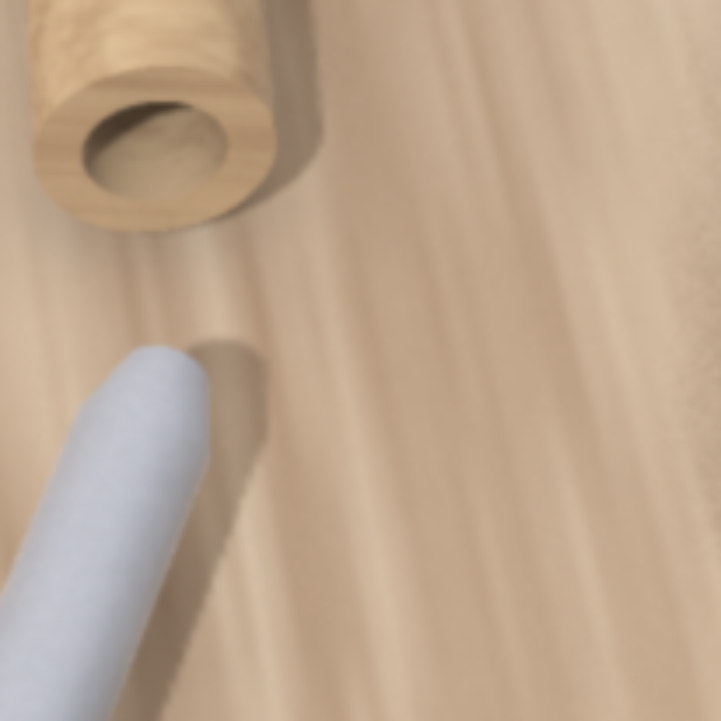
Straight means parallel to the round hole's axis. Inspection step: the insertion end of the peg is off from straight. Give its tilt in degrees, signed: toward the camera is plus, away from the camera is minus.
-3.7°
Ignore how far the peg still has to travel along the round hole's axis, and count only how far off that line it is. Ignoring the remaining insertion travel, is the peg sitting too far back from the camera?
No.
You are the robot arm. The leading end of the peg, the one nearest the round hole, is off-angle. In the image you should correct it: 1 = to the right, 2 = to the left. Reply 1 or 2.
2
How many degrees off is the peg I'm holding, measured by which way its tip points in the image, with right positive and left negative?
20.2°
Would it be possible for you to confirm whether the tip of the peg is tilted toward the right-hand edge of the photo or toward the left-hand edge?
It is tilted toward the right-hand edge.
